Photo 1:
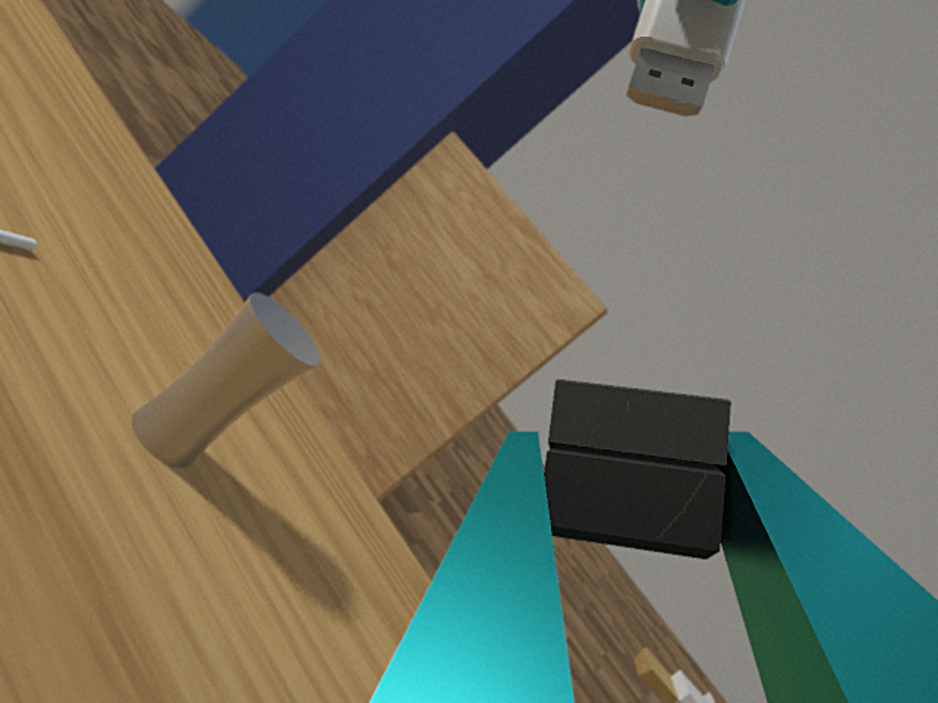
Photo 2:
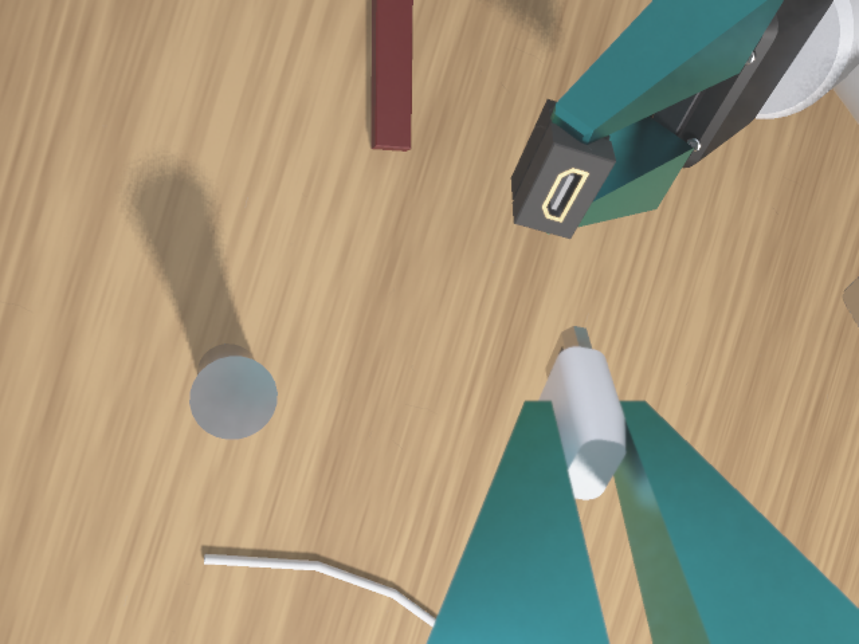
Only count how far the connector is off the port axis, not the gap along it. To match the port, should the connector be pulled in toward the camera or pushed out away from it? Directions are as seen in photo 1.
Pulled in
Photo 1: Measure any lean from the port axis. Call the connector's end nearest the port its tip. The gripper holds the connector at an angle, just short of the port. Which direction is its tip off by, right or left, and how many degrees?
Left, 10.1 degrees
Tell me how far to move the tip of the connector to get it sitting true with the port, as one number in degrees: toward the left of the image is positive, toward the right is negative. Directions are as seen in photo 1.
-10.1°
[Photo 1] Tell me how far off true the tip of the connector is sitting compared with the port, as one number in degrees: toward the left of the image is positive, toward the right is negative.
10.1°
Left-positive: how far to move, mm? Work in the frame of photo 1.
-1 mm
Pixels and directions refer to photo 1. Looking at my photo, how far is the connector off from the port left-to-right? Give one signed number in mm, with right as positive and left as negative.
-1 mm
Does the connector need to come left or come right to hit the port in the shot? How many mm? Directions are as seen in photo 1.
Right, 1 mm
